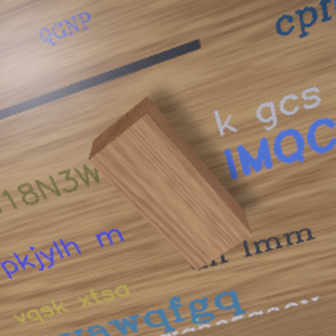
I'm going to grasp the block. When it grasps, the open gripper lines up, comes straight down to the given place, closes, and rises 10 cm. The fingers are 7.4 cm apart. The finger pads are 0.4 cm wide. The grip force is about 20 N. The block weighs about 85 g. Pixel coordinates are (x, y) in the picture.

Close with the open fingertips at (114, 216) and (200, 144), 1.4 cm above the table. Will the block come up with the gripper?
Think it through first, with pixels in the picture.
Way in: clear.
The fingers overlap it by 1.6 cm from their tips.
Width at the pads: 4.4 cm
Once gripped, the pads press on it head-on.
Weight: about 85 g
Center of mass: (173, 187), 1.1 cm horizontally from the middle of where it's gripped
The pads can hold that.
Answer: Yes.
